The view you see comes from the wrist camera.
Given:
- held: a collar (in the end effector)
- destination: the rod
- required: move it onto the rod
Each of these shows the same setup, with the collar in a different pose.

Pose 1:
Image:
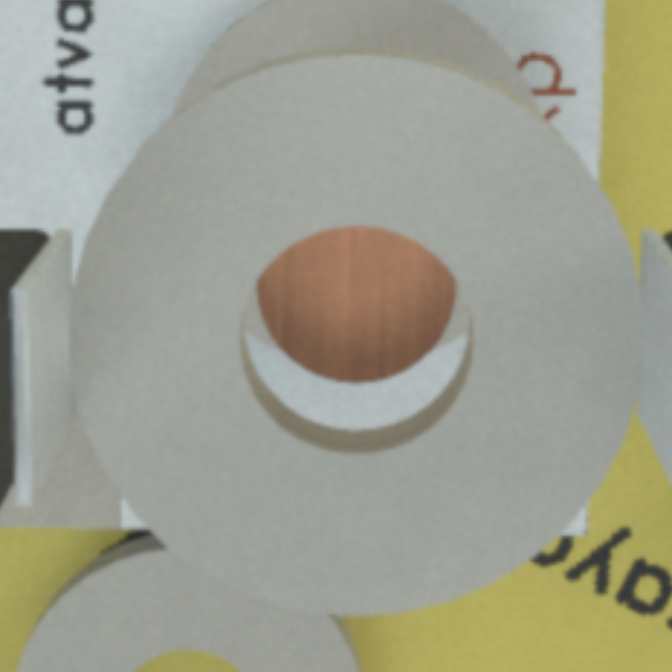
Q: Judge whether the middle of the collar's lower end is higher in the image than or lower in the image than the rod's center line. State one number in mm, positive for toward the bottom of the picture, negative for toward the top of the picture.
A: 0.0

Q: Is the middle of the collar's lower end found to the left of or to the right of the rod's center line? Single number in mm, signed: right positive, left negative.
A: 0.0

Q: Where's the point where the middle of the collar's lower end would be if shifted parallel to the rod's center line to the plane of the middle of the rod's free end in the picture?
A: [356, 286]

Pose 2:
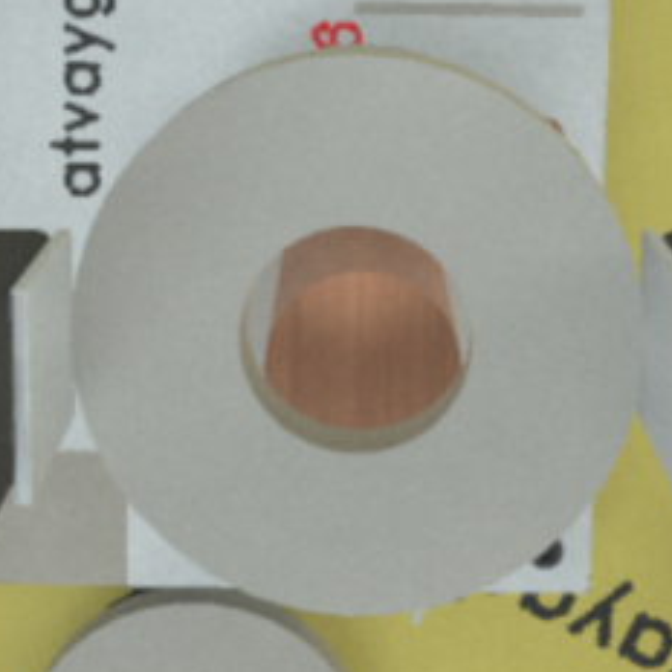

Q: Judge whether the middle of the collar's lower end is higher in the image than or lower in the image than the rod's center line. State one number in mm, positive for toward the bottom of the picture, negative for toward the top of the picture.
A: -7.3

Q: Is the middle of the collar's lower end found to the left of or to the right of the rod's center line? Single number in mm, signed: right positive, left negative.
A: -0.3

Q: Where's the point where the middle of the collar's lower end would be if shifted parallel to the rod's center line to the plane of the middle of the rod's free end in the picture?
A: [358, 283]

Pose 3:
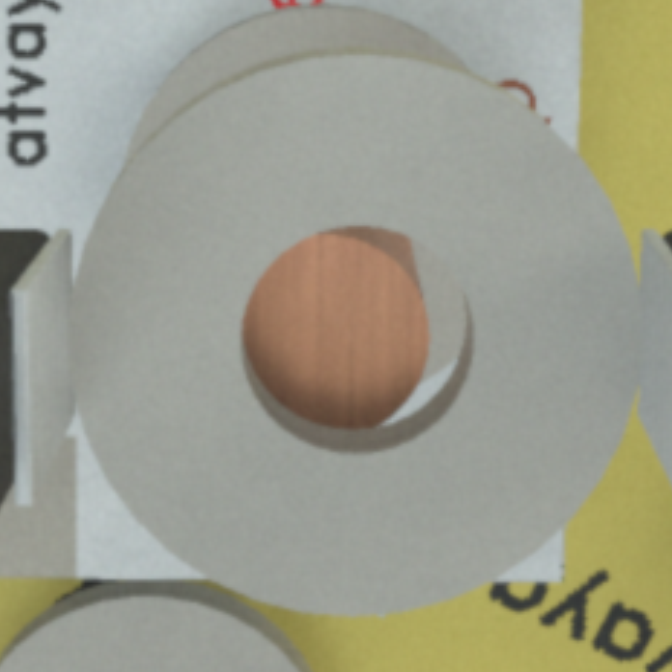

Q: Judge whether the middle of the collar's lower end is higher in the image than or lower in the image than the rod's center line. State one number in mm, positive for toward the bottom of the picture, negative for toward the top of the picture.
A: -1.8

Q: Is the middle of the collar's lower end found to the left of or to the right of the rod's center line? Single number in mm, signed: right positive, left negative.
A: 2.4

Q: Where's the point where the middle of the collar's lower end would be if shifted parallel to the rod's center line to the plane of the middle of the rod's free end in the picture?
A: [353, 315]

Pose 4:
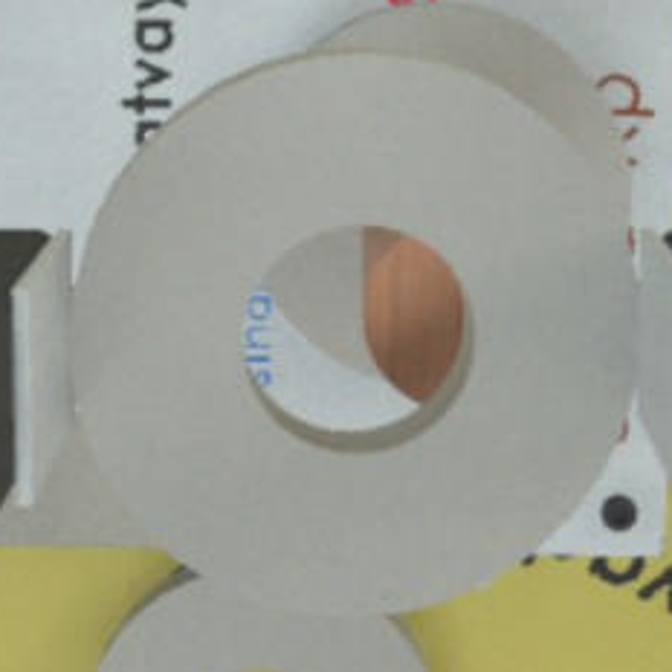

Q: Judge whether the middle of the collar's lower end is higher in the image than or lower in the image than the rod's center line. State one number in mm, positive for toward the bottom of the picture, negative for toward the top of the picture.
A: -2.4

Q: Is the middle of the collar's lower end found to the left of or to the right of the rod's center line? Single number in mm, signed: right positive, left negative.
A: -9.1

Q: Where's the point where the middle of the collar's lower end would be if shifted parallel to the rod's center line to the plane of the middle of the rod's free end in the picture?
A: [352, 287]

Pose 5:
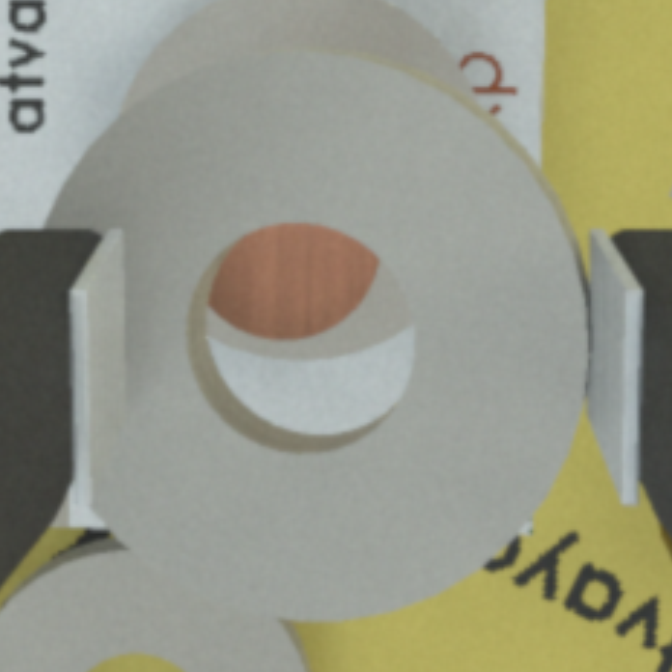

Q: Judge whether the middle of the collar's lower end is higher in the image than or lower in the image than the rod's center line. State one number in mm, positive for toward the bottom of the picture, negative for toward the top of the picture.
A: 3.7

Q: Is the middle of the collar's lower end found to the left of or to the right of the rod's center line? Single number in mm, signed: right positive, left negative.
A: 3.0

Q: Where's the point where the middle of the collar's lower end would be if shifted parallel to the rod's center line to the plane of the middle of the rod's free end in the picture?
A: [319, 287]

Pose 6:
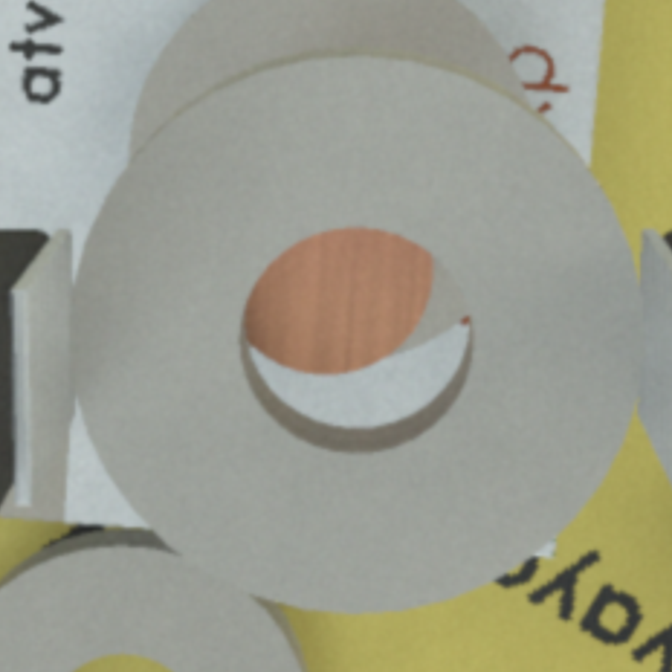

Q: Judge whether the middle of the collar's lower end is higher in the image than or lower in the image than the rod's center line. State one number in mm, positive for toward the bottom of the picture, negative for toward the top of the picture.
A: 3.6

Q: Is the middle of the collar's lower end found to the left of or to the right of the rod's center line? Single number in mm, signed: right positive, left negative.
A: 2.4

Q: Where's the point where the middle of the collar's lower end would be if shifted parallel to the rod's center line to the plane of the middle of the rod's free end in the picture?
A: [357, 316]
